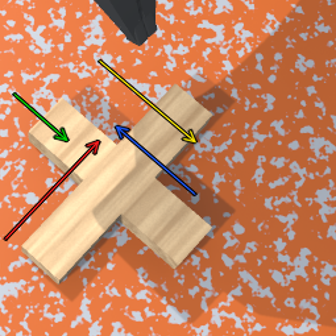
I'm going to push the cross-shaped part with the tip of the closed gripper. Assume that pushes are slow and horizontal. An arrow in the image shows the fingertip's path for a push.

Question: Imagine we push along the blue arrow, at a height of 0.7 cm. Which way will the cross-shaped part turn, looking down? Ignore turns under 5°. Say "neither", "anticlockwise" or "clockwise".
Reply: anticlockwise
